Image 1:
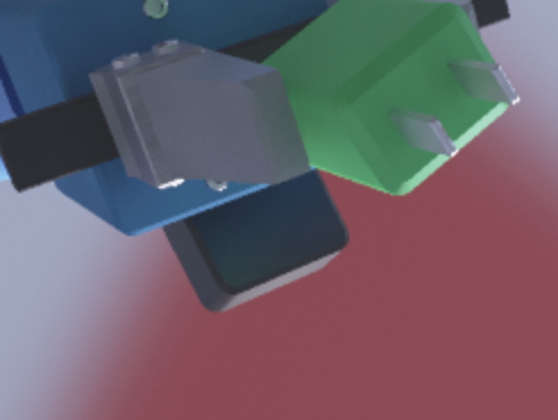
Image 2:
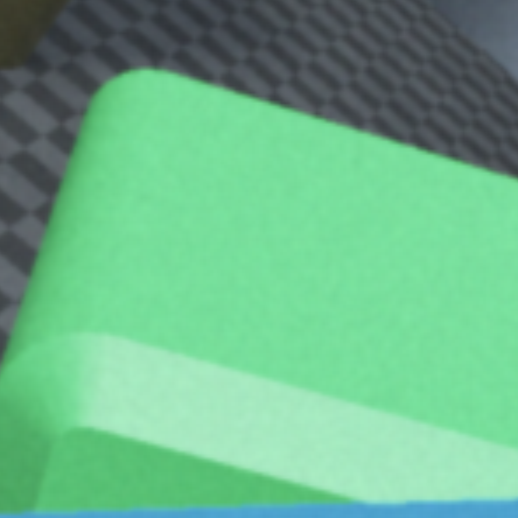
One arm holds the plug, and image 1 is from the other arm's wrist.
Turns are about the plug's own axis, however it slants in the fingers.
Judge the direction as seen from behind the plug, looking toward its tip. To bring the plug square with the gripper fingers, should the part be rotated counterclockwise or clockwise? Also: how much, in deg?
Counterclockwise, 19°
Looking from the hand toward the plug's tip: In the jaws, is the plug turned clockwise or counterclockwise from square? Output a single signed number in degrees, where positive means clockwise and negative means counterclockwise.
19
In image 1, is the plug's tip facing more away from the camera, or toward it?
Toward
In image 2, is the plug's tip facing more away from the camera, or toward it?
Away
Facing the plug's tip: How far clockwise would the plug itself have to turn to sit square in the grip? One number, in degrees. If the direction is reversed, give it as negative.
19
